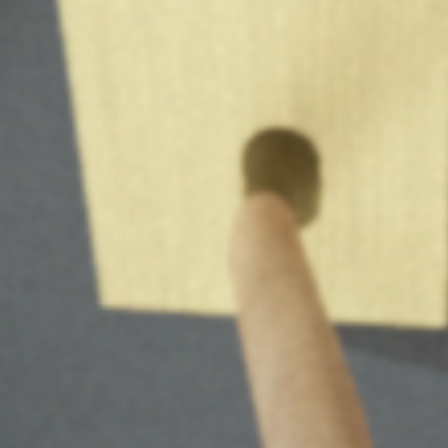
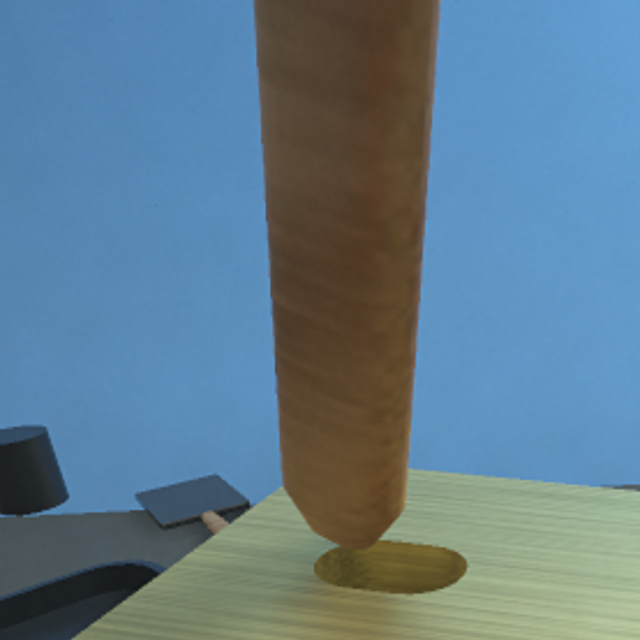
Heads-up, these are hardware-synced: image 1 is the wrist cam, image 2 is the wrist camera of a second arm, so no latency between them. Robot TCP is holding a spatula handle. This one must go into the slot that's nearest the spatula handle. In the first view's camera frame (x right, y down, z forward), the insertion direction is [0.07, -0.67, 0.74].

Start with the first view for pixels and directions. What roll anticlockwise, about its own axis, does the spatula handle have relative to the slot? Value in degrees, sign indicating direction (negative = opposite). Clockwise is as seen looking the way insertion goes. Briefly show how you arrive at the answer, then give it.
Across its leading end, its midline runs from (239, 227) to (275, 233)
Matched to the slot, that would run from (239, 231) to (275, 229)
So it's rolled about 11° clockwise
=> -11
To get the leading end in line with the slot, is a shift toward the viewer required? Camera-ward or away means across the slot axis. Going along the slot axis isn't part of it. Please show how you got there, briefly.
The first view: leading end at (257, 230), slot at (282, 180)
The second view: leading end at (344, 527), slot at (391, 565)
Let g be the gap along the axis, d the offset away from the first view's camera, and s the offset to the right in the first view
s ≈ -1.0 mm
In the first view it looks 5.5 mm out along the axis: 0.51 g + 0.86 d + 0.01 s = 5.5
In the second view it looks 3.4 mm out along the axis: 0.89 g + 0.31 d - 0.34 s = 3.4
Solving: g = 1.5 mm, d = 5.5 mm
=> Yes
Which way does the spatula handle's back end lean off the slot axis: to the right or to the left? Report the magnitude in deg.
Right, 10°
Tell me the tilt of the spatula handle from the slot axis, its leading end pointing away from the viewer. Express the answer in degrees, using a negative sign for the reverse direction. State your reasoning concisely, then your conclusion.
Leading end at (257, 230)
30 mm back along its center line: (287, 338)
If it were straight, that would be at (203, 408)
The difference has a component of 79.4 px toward the viewer
At about 9.21 px/mm, that's 79.4 / 9.21 = 8.6 mm
Its back end leans asin(8.6 / 30) = 17° that way, so its leading end points away from the viewer
=> 17
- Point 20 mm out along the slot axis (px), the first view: (250, 289)
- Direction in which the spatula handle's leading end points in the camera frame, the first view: [-0.18, -0.48, 0.86]
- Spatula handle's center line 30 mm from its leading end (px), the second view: (346, 145)
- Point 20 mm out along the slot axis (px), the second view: (367, 304)
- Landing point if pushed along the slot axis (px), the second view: (346, 544)
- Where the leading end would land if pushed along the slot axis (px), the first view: (259, 222)
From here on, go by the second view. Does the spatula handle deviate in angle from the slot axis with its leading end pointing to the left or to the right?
Left
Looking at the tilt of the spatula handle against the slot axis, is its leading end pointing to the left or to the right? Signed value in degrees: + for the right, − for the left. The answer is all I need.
-5
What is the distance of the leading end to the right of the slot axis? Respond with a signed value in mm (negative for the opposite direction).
-3.3
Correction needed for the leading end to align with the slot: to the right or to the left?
Right
